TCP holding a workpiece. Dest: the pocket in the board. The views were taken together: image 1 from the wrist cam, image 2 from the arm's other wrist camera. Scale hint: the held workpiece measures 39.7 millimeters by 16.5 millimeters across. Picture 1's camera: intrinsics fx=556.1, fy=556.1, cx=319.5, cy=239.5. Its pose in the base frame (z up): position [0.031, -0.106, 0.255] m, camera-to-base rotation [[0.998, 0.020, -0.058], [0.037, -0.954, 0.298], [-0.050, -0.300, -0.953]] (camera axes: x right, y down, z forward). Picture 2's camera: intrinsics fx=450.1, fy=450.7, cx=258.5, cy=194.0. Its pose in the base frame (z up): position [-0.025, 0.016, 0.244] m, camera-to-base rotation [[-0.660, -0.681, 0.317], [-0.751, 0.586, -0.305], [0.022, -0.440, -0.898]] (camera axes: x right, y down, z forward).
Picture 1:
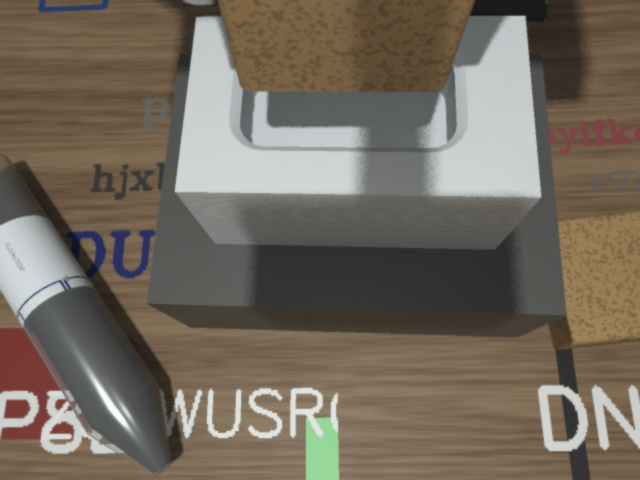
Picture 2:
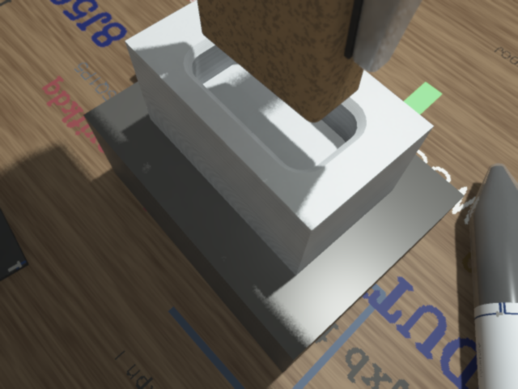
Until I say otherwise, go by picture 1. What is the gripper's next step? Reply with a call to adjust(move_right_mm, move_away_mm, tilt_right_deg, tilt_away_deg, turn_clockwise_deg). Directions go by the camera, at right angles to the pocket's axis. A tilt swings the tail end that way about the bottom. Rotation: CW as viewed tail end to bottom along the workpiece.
adjust(1.1, -0.3, -2, 0, 1)
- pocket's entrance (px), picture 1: (347, 93)
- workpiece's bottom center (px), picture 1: (341, 56)
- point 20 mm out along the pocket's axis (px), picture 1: (347, 33)
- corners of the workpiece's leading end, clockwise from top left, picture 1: (243, 21), (440, 21), (445, 93), (238, 92)
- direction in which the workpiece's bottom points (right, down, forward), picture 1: [0.01, 0.30, 0.95]
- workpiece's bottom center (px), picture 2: (277, 58)
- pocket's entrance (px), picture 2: (272, 89)
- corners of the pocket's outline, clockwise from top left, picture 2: (182, 59), (248, 18), (368, 121), (300, 174)
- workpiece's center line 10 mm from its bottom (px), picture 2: (278, 25)
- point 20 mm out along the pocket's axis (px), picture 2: (276, 32)
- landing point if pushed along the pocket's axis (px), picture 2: (274, 92)
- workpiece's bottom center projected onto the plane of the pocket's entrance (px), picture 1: (342, 92)
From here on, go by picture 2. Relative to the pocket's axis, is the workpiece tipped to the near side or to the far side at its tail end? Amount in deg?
1 degree to the far side
